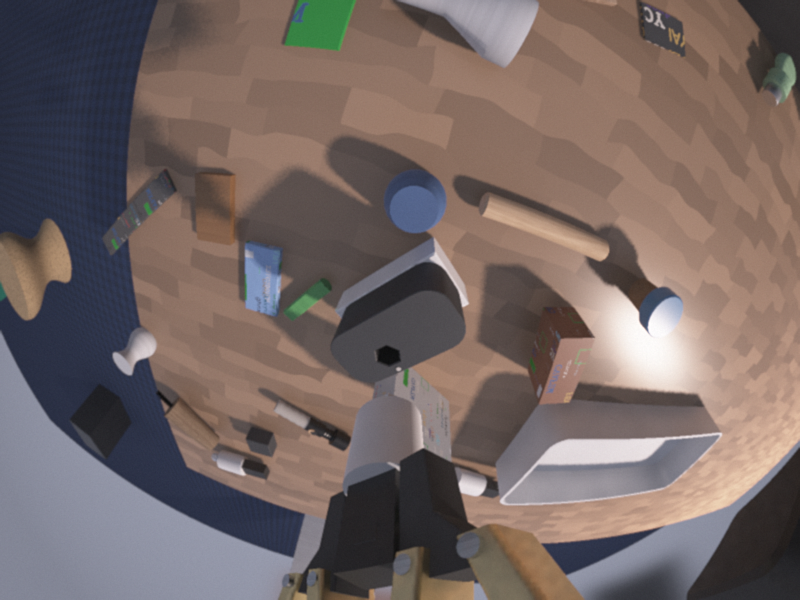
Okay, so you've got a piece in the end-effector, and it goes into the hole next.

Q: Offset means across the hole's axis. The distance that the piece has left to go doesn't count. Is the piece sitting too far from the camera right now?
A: Yes
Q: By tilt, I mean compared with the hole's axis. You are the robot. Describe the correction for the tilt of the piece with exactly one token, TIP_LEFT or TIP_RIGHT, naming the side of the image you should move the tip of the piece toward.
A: TIP_RIGHT
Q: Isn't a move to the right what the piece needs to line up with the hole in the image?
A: No
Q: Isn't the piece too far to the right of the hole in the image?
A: Yes
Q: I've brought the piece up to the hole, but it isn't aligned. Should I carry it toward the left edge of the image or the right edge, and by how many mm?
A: The left edge, 3.4 mm
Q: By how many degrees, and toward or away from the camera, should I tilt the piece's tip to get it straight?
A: 13.2 degrees, toward the camera.
